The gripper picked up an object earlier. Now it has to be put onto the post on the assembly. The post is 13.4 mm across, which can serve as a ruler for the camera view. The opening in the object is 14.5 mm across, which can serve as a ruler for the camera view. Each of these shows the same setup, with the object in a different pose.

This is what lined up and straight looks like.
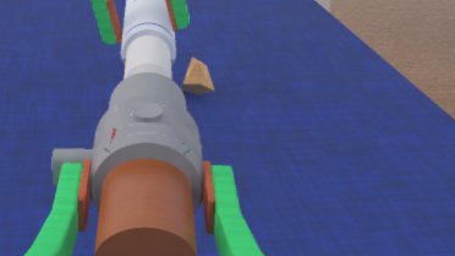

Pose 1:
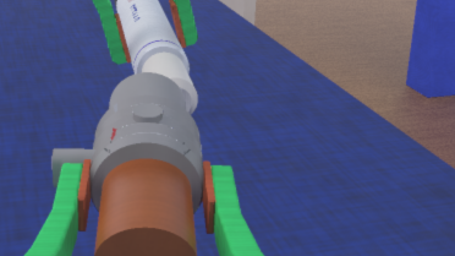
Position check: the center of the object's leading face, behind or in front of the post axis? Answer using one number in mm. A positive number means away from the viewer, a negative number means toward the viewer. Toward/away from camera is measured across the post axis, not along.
-6.2
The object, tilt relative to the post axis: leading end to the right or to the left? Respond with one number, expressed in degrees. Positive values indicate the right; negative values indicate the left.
+7.5
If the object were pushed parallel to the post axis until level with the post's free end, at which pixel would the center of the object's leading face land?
[143, 91]
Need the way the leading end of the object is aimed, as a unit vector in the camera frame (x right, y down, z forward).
[0.02, -0.36, 0.93]

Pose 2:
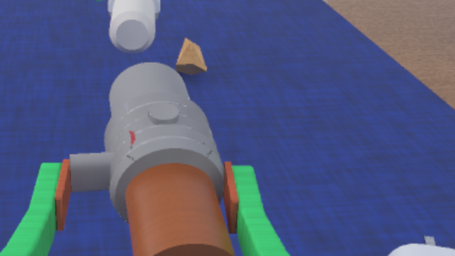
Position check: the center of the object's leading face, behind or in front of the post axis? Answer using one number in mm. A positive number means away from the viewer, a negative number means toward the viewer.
+5.5
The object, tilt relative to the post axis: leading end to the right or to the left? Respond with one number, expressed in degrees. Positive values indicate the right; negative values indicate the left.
-7.2
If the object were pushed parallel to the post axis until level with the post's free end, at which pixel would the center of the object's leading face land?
[148, 53]
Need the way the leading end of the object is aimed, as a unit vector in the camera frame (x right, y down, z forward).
[-0.10, -0.45, 0.89]

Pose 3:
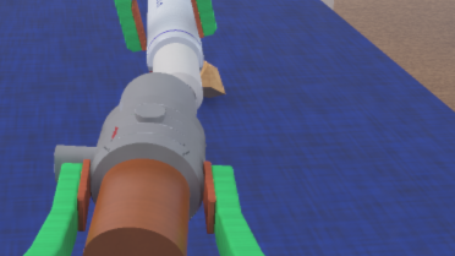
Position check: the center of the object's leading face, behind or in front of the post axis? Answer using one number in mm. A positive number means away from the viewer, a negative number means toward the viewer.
-0.6
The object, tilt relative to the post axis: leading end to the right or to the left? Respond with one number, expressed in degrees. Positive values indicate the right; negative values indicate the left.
+4.5
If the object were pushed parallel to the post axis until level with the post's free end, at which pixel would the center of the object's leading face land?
[158, 97]
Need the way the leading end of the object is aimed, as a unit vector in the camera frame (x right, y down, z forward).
[0.10, -0.36, 0.93]
